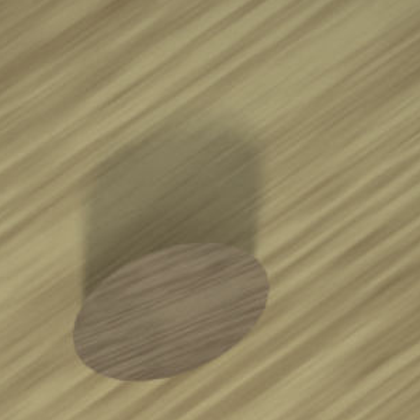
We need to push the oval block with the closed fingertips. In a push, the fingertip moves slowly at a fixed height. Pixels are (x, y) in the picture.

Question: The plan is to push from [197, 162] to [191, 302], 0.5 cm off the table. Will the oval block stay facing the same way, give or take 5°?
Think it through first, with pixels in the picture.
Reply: In the picture, it goes mostly down.
The center of mass is at [168, 307].
The push's line passes right of the center of mass.
Pushing down, right of the center of mass, turns it clockwise.
Answer: No
